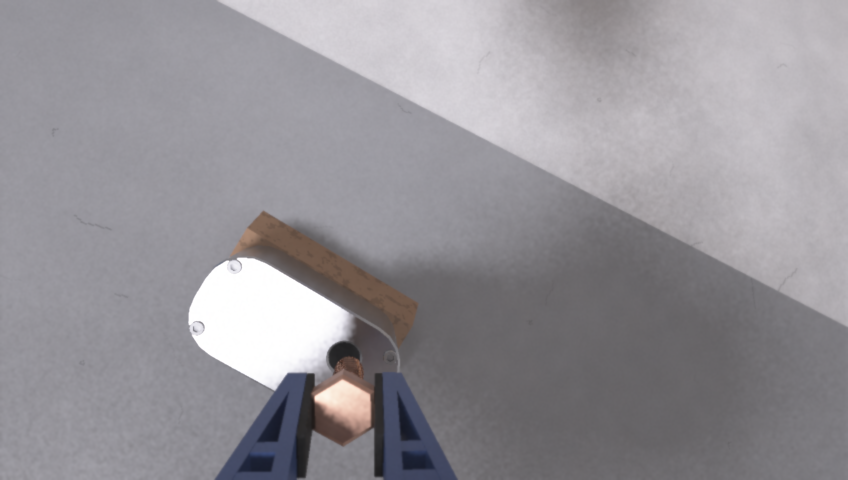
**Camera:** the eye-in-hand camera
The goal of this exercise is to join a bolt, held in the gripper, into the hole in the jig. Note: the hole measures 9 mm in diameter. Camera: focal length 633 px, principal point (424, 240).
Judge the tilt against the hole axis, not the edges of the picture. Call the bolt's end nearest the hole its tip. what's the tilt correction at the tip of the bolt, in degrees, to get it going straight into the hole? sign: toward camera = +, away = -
+7°

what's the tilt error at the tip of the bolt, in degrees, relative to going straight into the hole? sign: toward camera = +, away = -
-7°

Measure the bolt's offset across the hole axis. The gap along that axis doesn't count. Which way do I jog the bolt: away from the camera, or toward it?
toward

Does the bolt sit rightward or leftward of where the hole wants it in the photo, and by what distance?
Rightward, 1.7 mm
